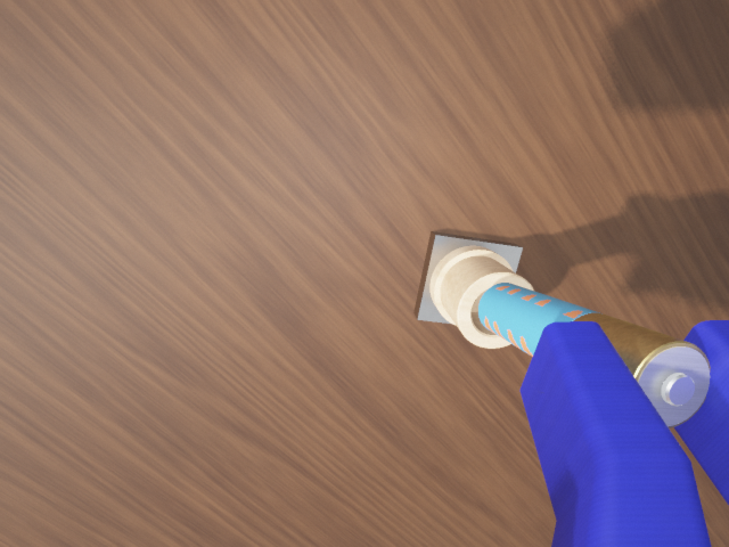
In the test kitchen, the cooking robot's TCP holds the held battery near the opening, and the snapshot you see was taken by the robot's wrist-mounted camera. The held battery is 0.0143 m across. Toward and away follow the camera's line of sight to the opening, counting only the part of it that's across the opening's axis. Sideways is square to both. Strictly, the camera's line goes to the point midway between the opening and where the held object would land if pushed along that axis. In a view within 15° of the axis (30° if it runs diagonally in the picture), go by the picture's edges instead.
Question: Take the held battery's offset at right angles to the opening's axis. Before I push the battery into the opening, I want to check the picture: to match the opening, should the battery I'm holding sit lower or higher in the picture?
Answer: lower
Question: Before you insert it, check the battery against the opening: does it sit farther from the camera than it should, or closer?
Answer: Closer
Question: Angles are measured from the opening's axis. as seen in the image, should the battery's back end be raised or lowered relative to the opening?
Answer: it should be lowered.
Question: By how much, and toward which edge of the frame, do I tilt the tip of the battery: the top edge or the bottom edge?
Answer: 10° toward the top edge
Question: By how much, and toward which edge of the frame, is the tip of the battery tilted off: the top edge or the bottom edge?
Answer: 10° toward the bottom edge
